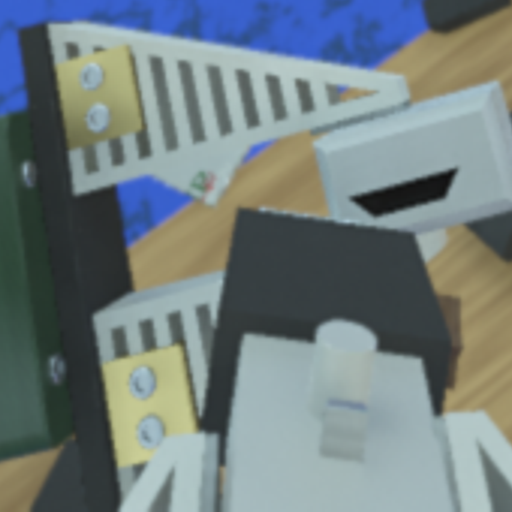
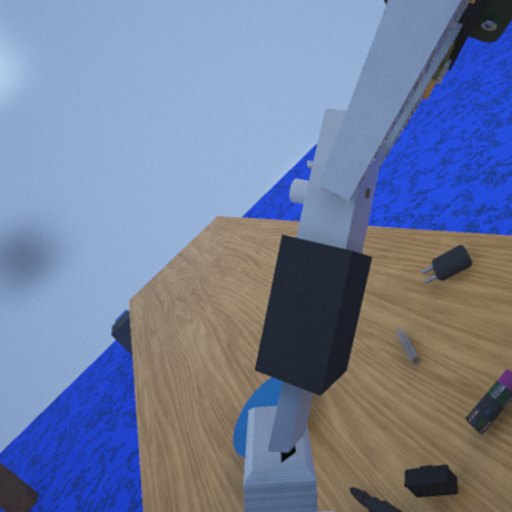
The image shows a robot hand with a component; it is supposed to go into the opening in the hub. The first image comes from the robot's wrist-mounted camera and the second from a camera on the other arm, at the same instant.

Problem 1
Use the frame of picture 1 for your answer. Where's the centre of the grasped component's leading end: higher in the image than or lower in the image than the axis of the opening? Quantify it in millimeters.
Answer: lower, 4.0 mm

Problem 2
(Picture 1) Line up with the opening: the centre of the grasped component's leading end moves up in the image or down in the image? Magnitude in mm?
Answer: up, 4.0 mm

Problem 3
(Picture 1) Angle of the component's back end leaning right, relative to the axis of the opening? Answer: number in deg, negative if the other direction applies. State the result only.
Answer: 12.2

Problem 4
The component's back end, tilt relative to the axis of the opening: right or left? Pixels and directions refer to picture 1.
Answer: right

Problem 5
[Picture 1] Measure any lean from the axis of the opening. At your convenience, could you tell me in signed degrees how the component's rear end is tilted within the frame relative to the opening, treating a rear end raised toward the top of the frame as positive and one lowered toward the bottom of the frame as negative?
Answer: -13.1°

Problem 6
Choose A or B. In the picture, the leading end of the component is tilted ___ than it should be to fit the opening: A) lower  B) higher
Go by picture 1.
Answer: B

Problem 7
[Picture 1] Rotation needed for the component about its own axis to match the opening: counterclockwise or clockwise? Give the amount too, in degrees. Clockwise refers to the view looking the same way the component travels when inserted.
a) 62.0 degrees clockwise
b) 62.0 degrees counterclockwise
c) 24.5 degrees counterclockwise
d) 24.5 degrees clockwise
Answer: c

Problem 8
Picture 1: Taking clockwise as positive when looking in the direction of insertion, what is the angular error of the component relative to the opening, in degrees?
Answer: 24.5°

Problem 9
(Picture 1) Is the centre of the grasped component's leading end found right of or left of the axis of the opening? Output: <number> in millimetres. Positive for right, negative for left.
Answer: -14.5

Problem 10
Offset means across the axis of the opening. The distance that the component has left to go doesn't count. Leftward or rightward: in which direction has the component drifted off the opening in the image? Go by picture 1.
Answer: Leftward
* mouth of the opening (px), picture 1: (406, 195)
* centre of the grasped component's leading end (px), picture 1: (315, 227)
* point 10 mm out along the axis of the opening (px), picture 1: (399, 204)
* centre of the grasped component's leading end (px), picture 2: (289, 440)
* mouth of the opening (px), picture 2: (287, 437)
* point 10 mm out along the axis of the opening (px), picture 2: (285, 403)
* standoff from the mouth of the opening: 9.0 mm
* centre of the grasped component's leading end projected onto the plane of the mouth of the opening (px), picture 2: (291, 475)
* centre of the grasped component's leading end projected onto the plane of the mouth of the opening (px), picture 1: (325, 218)
